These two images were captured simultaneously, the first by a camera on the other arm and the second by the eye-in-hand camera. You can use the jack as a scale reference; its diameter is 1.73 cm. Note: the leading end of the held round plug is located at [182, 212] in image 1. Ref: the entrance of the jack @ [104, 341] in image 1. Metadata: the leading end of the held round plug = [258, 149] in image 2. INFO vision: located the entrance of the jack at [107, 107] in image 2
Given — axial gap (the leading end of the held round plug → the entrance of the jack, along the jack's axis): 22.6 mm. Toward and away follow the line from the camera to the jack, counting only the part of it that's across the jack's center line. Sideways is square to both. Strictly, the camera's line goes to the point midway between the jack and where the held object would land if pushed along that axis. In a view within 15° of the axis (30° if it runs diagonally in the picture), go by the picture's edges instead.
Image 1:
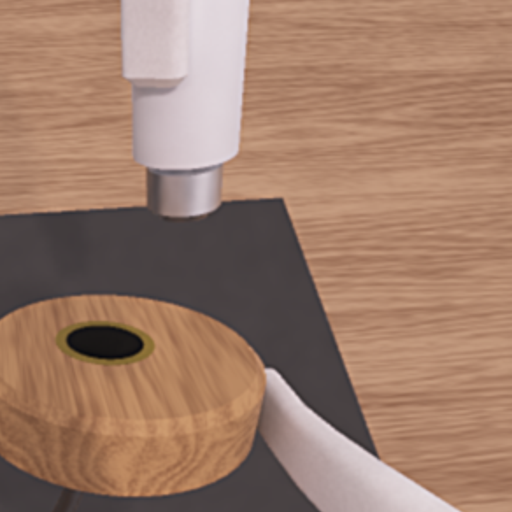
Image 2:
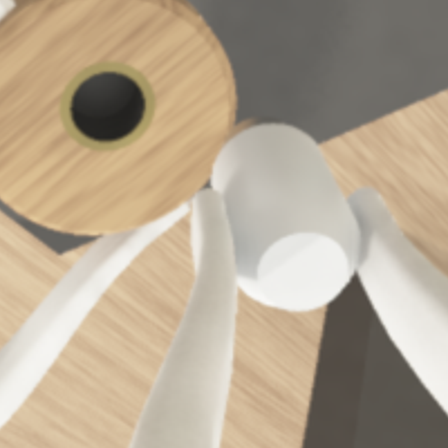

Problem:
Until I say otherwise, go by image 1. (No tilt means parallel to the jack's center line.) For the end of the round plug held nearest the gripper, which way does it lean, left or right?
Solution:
left

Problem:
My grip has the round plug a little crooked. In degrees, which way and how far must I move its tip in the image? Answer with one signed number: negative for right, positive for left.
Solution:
6.4°

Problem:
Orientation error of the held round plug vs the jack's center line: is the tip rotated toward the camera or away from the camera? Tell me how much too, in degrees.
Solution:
Away, 6.4°

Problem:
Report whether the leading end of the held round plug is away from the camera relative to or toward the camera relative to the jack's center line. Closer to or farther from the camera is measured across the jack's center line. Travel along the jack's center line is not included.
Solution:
Away

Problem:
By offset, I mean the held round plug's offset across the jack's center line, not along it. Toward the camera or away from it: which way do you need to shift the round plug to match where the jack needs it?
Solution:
Toward
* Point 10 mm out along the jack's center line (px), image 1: [108, 300]
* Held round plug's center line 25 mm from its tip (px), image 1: [186, 99]
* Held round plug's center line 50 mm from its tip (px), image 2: [301, 270]
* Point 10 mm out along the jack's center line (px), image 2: [114, 125]
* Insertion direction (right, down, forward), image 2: [-0.17, -0.50, 0.85]
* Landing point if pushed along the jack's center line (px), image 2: [231, 106]
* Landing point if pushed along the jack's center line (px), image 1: [169, 302]
